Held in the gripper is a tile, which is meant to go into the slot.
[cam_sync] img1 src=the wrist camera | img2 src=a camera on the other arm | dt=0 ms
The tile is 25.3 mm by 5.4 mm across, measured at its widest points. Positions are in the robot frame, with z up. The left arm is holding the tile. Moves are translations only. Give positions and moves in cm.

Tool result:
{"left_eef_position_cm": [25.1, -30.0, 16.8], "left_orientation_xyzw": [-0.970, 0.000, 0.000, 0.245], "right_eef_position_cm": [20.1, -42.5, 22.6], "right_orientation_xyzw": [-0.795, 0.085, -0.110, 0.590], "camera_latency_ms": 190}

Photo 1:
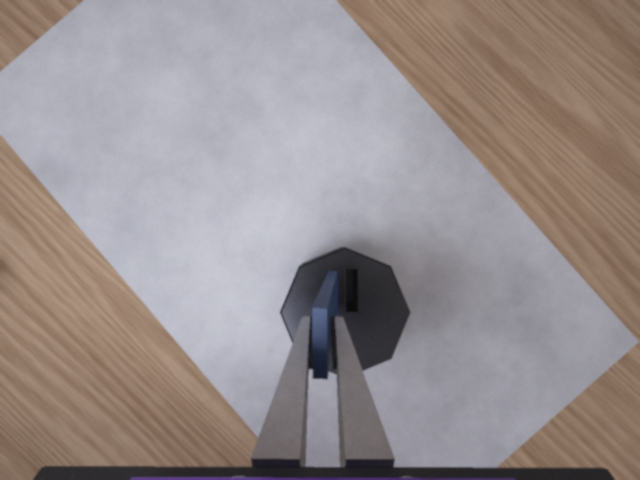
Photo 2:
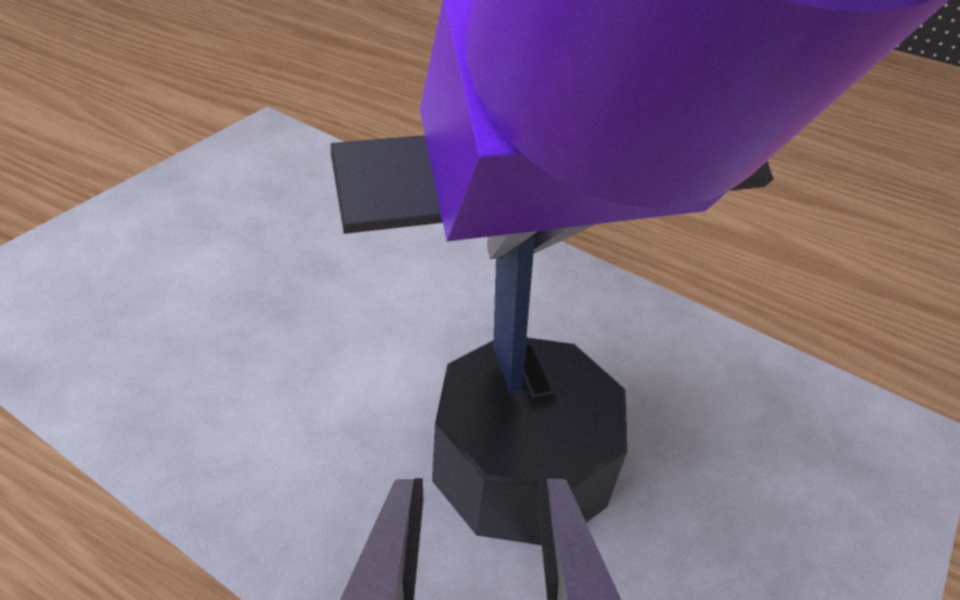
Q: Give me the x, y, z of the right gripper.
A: [20.1, -42.5, 22.6]

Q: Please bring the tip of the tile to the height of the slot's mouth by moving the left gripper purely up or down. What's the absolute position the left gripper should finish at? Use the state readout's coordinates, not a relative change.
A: [25.1, -30.0, 16.5]

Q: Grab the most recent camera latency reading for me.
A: 190 ms
